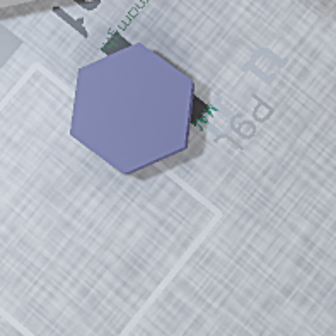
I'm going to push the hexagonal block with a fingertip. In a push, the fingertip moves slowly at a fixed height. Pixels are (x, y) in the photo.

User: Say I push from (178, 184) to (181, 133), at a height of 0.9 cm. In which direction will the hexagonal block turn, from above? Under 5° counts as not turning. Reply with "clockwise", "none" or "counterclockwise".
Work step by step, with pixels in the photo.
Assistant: In the photo, it goes mostly up.
The center of mass is at (133, 109).
The push's line passes right of the center of mass.
Pushing up, right of the center of mass, turns it counterclockwise.
Answer: counterclockwise
